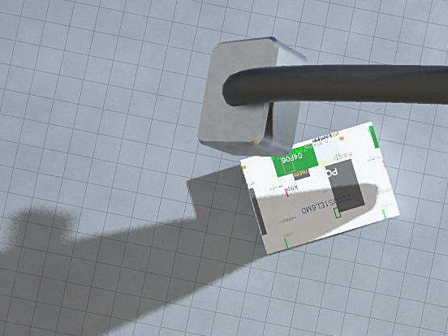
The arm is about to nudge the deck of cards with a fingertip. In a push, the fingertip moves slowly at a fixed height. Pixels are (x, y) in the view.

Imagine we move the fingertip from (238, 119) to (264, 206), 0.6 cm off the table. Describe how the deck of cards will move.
It slides, and turns counterclockwise by about 35° (seen from above).
